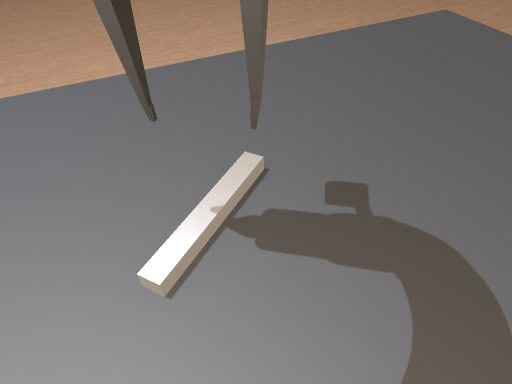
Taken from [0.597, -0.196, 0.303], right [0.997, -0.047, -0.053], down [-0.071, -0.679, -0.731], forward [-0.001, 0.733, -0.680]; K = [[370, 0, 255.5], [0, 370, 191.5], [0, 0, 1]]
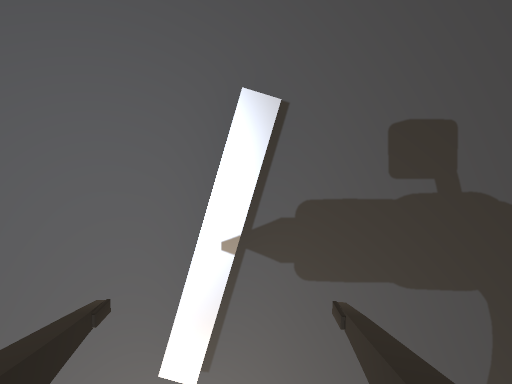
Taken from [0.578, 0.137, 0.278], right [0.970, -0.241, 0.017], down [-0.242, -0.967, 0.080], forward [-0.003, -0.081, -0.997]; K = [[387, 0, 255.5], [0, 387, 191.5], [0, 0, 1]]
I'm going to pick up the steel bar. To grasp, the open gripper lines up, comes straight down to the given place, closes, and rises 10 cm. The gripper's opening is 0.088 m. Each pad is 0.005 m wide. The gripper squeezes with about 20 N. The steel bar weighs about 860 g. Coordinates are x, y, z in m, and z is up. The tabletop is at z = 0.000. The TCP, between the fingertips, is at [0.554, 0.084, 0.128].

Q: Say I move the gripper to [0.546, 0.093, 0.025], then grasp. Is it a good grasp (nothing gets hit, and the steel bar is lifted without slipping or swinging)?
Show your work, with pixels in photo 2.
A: Open fingertips: [152, 237] and [285, 238]
Their height above the table: 0.025 m
Way in: clear.
Between the pads: nothing. They close 0.005 m short of it.
Answer: No
